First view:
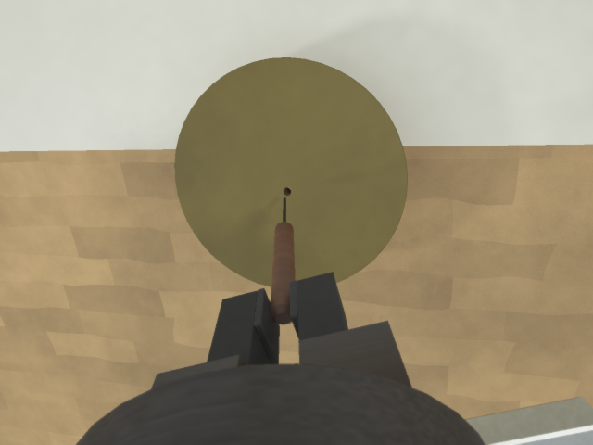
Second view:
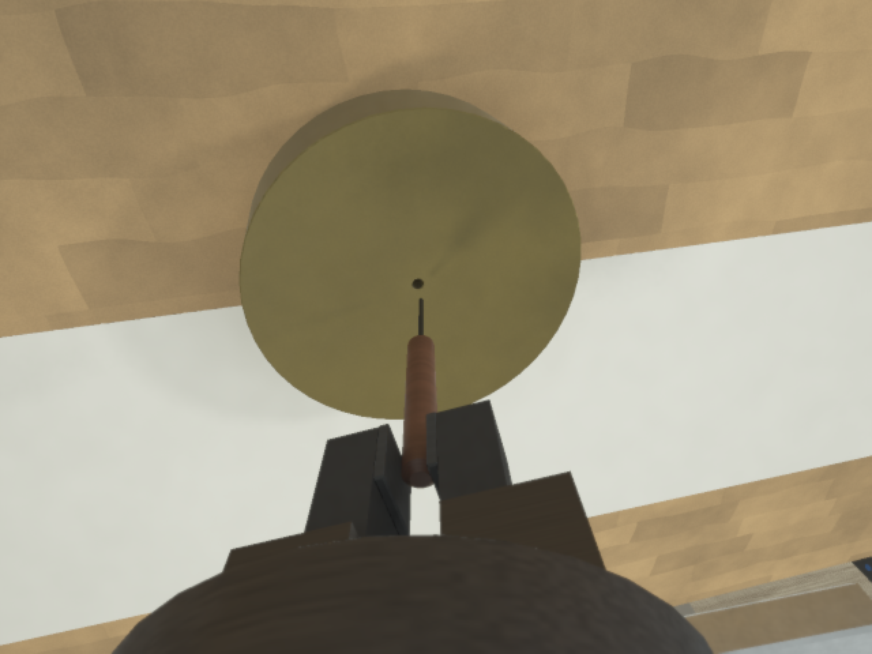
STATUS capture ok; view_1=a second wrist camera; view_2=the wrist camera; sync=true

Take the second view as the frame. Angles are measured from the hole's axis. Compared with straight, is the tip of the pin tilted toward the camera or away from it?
The tip is tilted 9° away from the camera.

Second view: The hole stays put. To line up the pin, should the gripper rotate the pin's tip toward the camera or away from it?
Rotate the tip 9° toward the camera.

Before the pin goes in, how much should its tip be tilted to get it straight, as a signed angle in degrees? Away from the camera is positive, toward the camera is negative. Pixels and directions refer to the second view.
-9°

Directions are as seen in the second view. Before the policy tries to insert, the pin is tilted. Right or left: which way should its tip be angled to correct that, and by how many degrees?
Left, 9 degrees

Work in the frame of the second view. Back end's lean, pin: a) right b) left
b

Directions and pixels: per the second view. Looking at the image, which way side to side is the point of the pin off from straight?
Right
